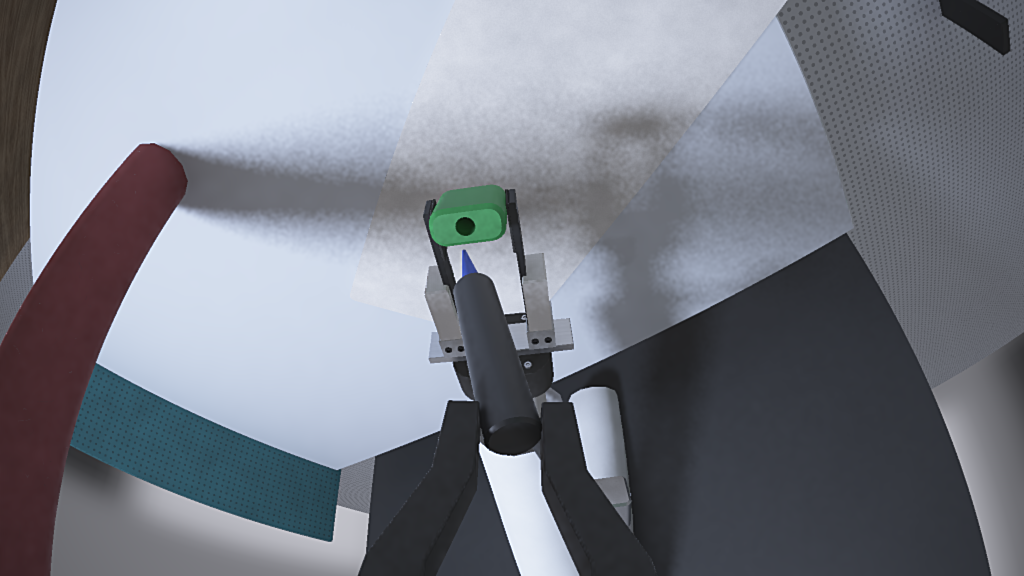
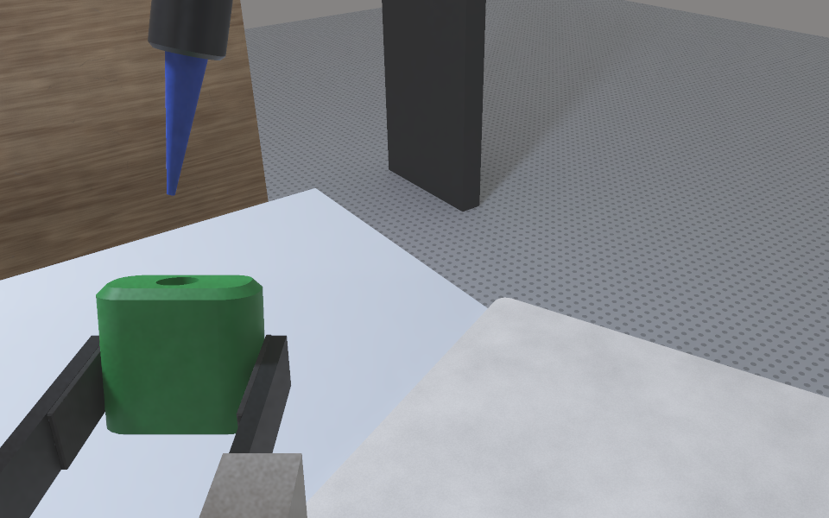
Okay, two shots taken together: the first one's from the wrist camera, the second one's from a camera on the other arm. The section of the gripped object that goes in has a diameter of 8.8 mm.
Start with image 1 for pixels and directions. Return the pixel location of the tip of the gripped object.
(464, 251)
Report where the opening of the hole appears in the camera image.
(465, 226)
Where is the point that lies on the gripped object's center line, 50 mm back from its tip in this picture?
(482, 320)
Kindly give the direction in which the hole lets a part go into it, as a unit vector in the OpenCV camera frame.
[0.00, -0.48, 0.88]
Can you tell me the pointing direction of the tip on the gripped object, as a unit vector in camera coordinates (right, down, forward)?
[-0.22, -0.54, 0.81]
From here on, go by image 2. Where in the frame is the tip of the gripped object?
(170, 194)
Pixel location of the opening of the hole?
(177, 281)
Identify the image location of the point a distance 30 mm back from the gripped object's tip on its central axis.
(186, 56)
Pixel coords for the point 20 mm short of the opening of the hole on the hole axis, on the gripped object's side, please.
(172, 194)
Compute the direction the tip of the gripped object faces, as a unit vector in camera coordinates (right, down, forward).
[-0.20, 0.94, 0.27]
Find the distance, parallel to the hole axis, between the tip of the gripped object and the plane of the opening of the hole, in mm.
20 mm
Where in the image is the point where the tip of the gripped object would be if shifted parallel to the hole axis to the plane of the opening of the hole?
(176, 284)
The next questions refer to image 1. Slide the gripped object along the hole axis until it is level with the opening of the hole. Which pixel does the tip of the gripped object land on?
(468, 233)
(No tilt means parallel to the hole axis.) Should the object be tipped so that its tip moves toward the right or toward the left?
Its tip should move toward the right.
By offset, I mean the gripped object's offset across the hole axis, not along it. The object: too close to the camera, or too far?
Too far
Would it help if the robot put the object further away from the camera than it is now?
No
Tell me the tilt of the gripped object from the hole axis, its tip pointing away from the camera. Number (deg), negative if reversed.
-1
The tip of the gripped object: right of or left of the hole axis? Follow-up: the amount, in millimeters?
Right, 2 mm
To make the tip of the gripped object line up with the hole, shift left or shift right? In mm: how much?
Left, 2 mm
